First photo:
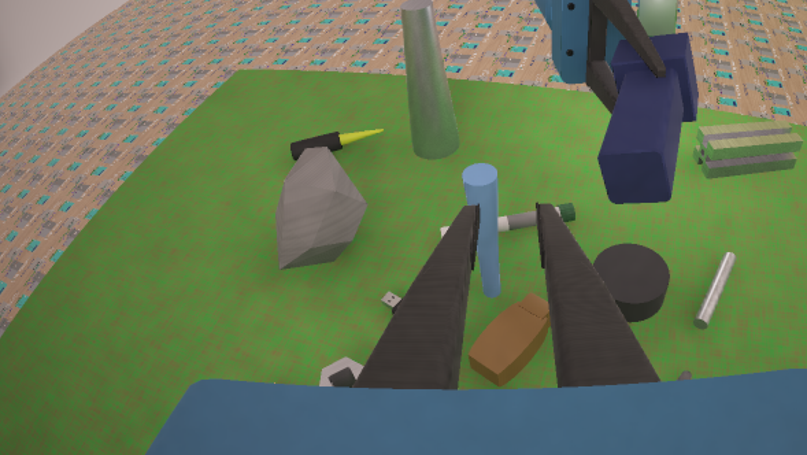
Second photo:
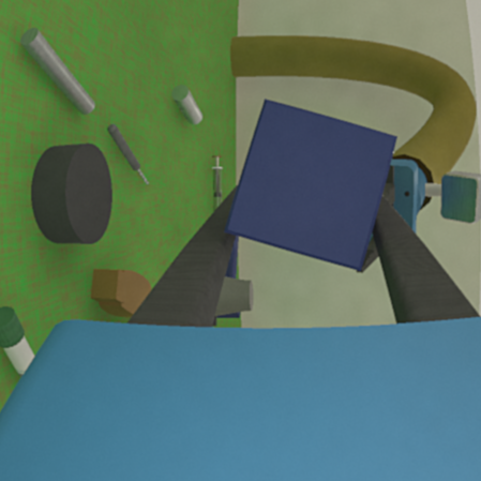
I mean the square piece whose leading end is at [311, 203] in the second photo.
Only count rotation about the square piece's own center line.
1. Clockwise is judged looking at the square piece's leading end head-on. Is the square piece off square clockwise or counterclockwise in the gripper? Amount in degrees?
counterclockwise, 17°
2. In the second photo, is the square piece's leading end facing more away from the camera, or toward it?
away
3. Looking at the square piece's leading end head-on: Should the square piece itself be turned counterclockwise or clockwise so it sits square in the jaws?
clockwise
